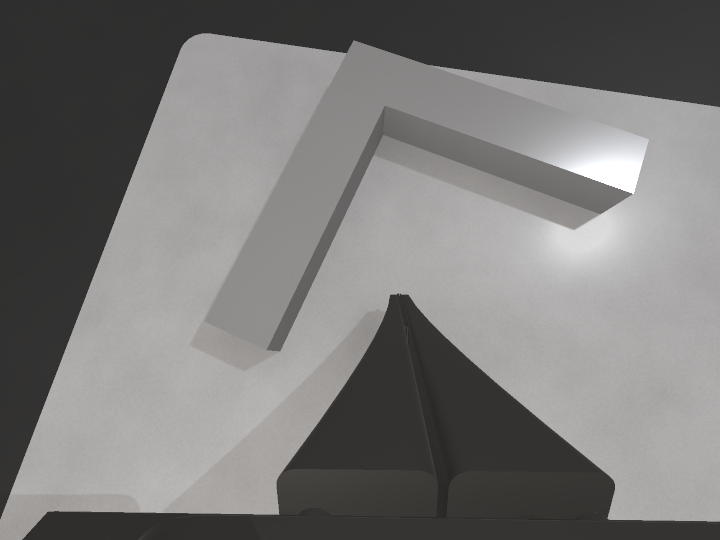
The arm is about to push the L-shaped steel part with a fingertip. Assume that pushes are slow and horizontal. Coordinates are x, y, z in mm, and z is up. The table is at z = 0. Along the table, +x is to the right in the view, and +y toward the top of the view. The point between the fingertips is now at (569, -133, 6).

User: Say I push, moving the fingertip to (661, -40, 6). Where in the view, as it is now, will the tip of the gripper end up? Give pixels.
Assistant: (620, 84)

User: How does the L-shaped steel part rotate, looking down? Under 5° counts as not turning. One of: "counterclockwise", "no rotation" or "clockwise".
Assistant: counterclockwise

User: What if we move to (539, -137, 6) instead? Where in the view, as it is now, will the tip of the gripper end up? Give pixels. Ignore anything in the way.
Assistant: (312, 327)

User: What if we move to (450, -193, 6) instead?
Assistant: (27, 506)
